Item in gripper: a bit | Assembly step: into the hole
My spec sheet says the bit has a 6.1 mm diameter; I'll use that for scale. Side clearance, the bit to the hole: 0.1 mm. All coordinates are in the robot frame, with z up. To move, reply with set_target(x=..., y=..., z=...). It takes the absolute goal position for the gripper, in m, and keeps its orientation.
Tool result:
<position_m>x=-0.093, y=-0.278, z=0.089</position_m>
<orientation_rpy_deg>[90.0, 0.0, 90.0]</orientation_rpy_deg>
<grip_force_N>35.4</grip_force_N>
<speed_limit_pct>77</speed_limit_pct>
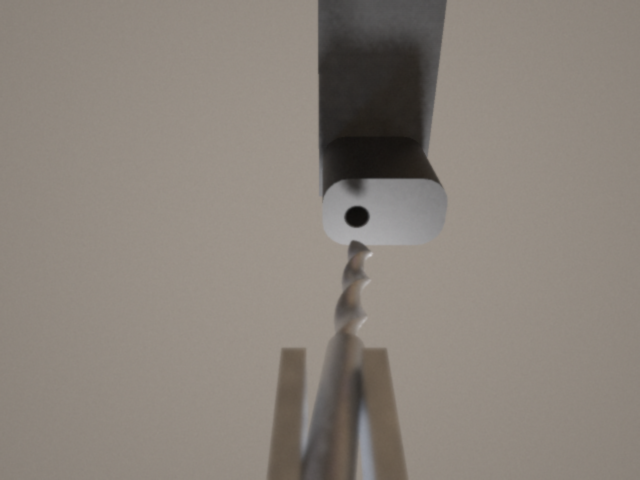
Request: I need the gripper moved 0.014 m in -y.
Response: set_target(x=-0.093, y=-0.292, z=0.089)
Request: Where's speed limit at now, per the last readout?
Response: 77%
